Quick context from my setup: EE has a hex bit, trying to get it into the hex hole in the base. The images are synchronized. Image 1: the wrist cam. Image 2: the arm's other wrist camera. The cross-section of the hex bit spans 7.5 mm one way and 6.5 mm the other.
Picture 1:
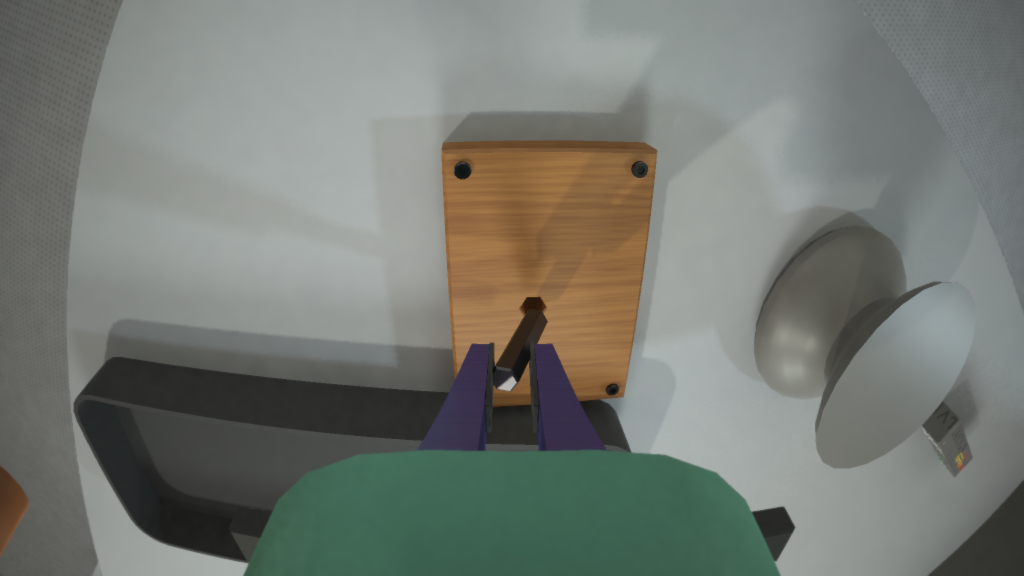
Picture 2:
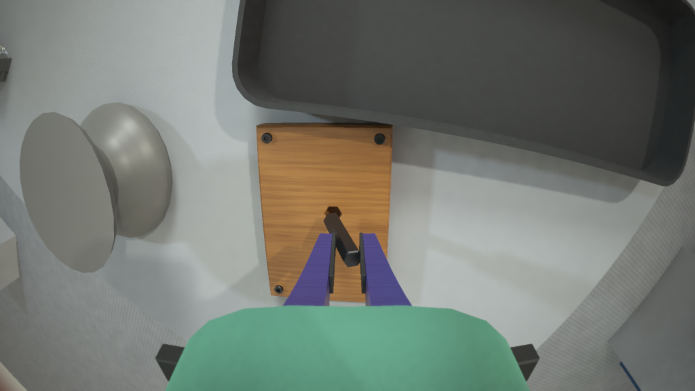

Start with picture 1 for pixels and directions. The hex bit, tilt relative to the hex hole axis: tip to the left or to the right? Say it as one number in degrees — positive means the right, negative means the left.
20
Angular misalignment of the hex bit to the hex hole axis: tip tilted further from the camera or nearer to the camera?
further
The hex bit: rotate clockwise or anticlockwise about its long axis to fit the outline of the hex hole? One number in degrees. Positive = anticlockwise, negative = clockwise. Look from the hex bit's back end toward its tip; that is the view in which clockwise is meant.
0
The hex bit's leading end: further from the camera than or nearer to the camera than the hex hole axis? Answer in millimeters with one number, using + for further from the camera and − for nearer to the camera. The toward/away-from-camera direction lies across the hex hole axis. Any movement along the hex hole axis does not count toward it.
0
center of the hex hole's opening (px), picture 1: (533, 307)
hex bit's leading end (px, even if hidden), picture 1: (535, 319)
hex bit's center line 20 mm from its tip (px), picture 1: (517, 353)
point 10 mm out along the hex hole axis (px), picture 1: (537, 325)
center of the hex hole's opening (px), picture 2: (333, 214)
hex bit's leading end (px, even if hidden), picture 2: (331, 219)
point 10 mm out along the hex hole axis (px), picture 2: (330, 222)
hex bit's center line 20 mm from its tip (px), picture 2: (343, 241)
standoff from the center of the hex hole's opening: 7 mm
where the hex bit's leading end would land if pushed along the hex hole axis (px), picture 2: (333, 214)
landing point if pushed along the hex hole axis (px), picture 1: (532, 307)
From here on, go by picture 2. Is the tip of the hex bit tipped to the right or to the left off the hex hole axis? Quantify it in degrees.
left, 21 deg
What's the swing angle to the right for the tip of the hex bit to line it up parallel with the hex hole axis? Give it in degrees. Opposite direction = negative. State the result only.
21
